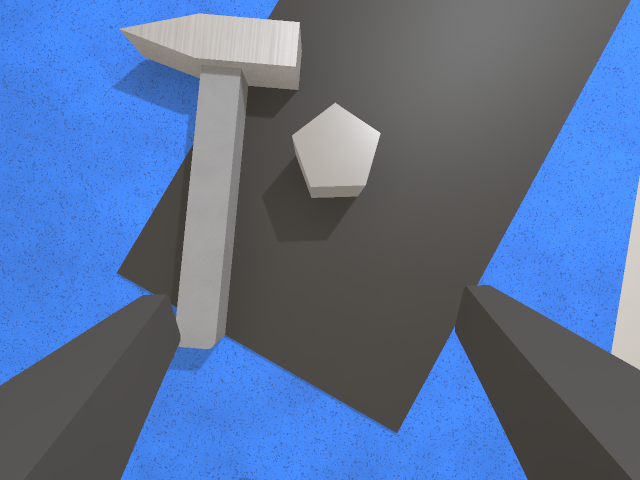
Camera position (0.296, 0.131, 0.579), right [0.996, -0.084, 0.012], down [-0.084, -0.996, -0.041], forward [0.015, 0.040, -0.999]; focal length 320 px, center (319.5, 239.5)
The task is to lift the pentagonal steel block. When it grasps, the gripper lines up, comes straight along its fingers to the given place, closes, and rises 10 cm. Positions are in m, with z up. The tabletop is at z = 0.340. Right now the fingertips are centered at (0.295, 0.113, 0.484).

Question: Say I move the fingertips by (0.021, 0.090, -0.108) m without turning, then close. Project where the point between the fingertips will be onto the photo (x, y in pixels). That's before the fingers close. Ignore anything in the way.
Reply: (337, 138)

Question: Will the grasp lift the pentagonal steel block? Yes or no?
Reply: Yes
